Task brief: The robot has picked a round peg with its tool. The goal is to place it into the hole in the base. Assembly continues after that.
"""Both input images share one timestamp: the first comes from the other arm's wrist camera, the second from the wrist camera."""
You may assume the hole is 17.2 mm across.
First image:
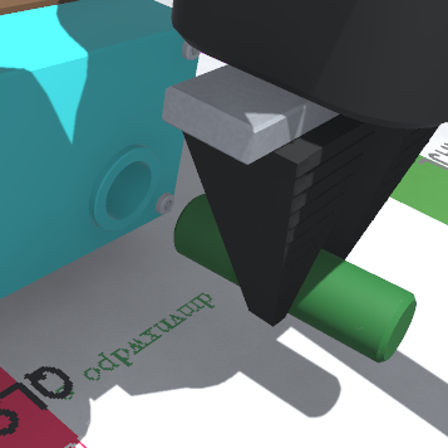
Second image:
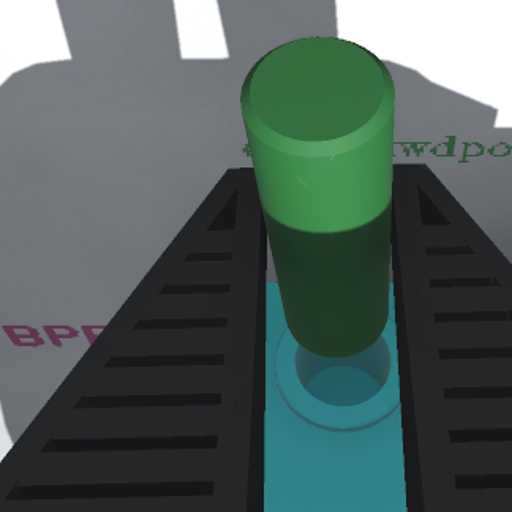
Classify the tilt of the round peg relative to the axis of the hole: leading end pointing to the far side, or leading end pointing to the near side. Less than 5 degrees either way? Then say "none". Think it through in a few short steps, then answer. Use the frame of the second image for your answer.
Leading end at (336, 311)
50 mm back along its center line: (319, 117)
If it were straight, that would be at (334, 100)
The difference has a component of 16.7 px to the near side
At about 6.86 px/mm, that's 16.7 / 6.86 = 2.4 mm
Its back end leans asin(2.4 / 50) = 3° that way, so its leading end points to the far side
So: none

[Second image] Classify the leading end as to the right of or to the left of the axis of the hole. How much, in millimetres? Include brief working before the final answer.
Leading end at (336, 311), hole at (343, 360)
Gap along the axis ≈ 20.3 mm
Pushed straight in, it lands at (337, 365)
Its miss has a component of 5.5 px left
Scale that way ≈ 5.62 px/mm
Offset = 5.5 / 5.62 = 1.0 mm
So: Left, 1.0 mm

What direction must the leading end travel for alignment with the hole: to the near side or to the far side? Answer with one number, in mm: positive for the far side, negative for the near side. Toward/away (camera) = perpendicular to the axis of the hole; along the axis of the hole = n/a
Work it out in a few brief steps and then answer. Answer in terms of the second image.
The second image: leading end at (336, 311), hole at (343, 360)
The first image: leading end at (191, 222), hole at (129, 190)
Let g be the gap along the axis, d the offset away from the second image's camera, and s the offset to the right in the second image
s ≈ -1.0 mm
In the second image it looks 7.5 mm out along the axis: 0.42 g + 0.91 d + 0.01 s = 7.5
In the first image it looks 17.2 mm out along the axis: 0.84 g + 0.34 d - 0.42 s = 17.2
Solving: g = 20.5 mm, d = -1.2 mm
So: 1.2
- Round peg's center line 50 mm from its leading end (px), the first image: (377, 318)
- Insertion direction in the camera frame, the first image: [-0.74, -0.44, 0.51]
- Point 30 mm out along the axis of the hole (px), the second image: (343, 275)
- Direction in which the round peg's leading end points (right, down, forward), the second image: [0.05, 0.55, 0.84]
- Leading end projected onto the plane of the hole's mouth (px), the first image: (132, 186)
